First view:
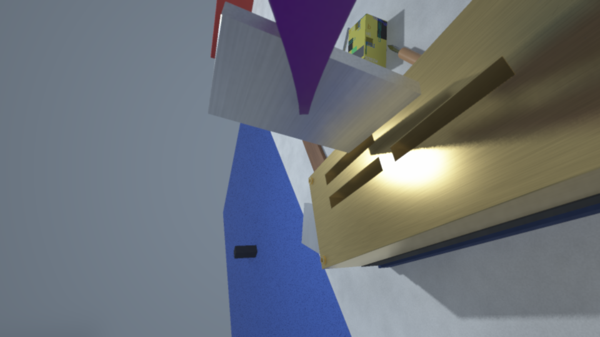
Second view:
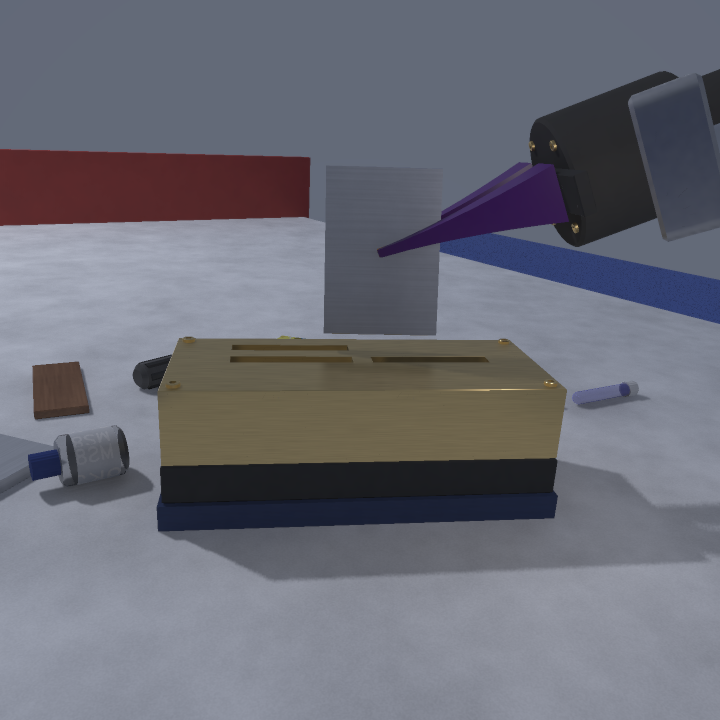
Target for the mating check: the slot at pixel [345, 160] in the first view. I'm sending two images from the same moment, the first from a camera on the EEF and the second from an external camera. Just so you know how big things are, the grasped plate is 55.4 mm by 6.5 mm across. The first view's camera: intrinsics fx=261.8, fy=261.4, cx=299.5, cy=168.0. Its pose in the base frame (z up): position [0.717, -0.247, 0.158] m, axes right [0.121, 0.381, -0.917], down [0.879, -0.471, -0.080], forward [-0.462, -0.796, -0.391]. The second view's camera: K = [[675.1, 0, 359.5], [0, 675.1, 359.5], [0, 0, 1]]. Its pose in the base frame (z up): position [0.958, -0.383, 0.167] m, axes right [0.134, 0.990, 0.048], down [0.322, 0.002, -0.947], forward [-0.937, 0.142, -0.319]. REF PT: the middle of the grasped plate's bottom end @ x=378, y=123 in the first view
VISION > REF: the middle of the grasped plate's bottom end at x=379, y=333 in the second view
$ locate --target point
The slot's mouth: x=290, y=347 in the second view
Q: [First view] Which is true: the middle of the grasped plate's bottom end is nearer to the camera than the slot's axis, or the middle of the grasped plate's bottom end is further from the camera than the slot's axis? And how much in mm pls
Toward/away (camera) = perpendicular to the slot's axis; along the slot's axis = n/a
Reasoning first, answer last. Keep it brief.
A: The first view: leading end at x=378, y=123, slot at x=345, y=160
The second view: leading end at x=379, y=333, slot at x=290, y=347
Let g be the gap along the axis, d the offset away from the first view's camera, and s the offset downward in the first view
s ≈ -23.2 mm
In the first view it looks -13.7 mm out along the axis: 0.84 g + 0.54 d + 0.04 s = -13.7
In the second view it looks 43.7 mm across the axis (right is positive): -0.82 d - 0.58 s = 43.7
Solving: g = 8.5 mm, d = -36.9 mm
So: 36.9 mm nearer

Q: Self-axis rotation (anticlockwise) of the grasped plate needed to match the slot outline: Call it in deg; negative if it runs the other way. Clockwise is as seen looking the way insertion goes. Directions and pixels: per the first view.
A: 6

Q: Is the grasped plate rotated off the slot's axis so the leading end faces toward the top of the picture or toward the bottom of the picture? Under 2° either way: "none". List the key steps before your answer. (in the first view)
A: Leading end at x=378, y=123
50 mm back along its center line: x=283, y=92
If it were straight, that would be at x=284, y=106
The difference has a component of 15.6 px toward the top of the picture
At about 2.36 px/mm, that's 15.6 / 2.36 = 6.6 mm
Its back end leans asin(6.6 / 50) = 8° that way, so its leading end points toward the bottom of the picture
So: Down

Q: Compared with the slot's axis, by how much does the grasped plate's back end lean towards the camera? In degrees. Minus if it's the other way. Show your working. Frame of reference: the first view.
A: If it were straight, the grasped plate would be seen about 52° from end-on
It's seen about 59° from end-on
Its back end leans 59 - 52 = 7° further from the camera, so its leading end points nearer to the camera
So: -7

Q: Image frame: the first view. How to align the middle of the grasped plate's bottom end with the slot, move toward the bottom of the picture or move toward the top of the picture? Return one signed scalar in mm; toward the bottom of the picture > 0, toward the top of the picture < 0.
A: 23.2
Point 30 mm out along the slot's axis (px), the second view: x=291, y=288
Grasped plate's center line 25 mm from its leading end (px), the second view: x=381, y=283
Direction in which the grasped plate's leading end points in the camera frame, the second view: [-0.02, 0.99, 0.16]
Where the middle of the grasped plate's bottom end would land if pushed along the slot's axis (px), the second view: x=378, y=350
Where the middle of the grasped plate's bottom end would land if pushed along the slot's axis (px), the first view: x=391, y=126
